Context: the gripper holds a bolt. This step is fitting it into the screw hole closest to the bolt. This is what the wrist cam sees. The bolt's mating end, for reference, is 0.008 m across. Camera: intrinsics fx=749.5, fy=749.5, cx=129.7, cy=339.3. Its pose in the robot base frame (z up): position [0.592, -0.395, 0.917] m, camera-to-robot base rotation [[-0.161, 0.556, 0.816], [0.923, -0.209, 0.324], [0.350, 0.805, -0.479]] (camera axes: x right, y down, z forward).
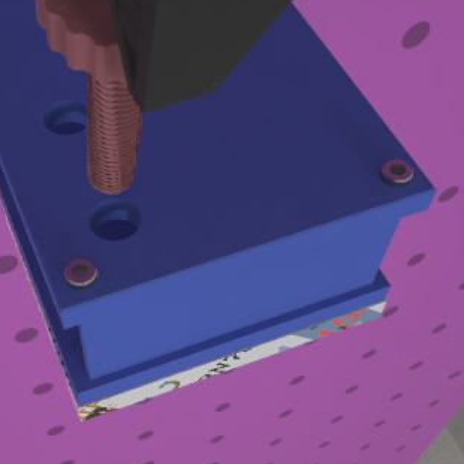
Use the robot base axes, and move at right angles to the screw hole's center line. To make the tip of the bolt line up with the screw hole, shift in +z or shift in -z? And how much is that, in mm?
+z, 0.9 mm
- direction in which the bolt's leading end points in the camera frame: [-0.06, 0.20, 0.98]

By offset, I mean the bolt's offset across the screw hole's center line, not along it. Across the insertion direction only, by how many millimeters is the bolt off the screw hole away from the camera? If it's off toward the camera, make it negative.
+0.9 mm

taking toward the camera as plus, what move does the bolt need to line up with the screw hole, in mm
+0.9 mm
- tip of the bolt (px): x=110, y=173

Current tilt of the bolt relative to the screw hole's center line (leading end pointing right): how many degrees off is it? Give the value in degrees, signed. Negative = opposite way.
-4

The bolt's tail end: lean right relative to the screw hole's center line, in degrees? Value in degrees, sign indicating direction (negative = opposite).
+4
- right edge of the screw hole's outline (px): x=141, y=217

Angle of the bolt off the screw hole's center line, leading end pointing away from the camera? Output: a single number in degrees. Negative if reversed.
+19

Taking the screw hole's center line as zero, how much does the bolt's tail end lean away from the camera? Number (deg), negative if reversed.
-19
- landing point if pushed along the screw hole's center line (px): x=113, y=215
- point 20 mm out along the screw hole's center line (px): x=109, y=137

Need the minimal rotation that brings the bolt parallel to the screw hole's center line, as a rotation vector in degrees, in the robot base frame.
[4, -19, -2]
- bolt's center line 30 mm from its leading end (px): x=118, y=76

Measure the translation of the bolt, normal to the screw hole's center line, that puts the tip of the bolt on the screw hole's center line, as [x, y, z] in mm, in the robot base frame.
[0.0, -0.1, 0.9]
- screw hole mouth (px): x=114, y=219
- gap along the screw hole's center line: 11.0 mm
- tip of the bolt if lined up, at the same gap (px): x=111, y=177

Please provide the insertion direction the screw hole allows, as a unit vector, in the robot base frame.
[0.98, 0.20, 0.00]
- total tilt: 19 degrees
